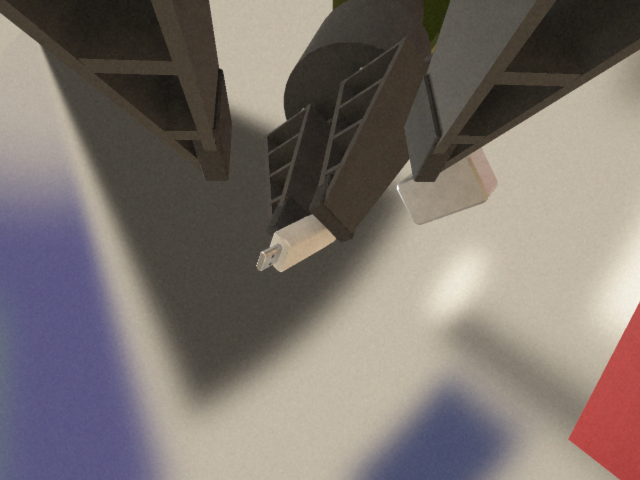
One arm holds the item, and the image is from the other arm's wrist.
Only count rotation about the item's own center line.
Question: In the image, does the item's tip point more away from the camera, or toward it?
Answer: Toward
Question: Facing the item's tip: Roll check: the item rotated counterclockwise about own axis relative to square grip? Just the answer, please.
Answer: Yes
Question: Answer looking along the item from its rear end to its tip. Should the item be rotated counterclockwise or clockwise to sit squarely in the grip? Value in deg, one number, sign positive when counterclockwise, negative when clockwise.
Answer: 31
